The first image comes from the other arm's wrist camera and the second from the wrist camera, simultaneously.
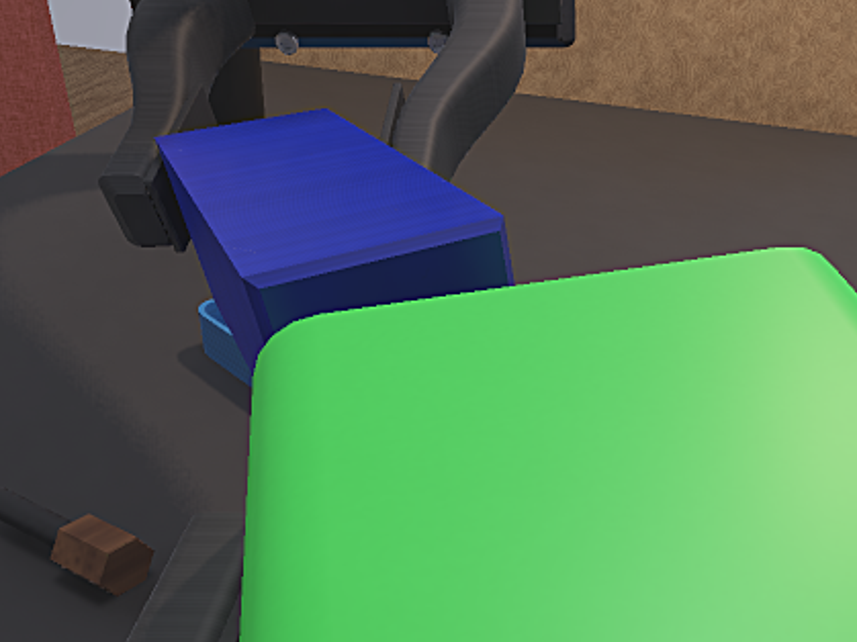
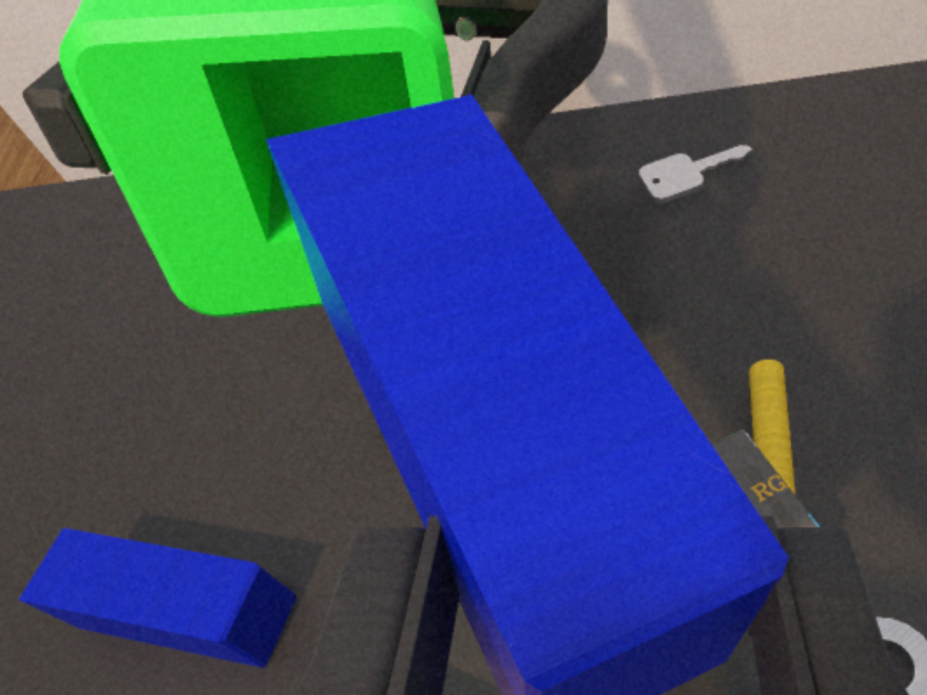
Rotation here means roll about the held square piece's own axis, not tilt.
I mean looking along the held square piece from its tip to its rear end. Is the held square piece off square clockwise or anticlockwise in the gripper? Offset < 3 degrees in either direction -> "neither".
Anticlockwise

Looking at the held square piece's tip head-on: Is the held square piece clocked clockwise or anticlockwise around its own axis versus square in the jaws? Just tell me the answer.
Anticlockwise

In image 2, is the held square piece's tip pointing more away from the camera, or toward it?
Away

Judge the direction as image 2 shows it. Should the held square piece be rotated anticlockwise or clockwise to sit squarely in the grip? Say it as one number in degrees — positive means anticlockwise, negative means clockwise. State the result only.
5

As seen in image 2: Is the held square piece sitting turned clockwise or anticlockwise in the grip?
Clockwise
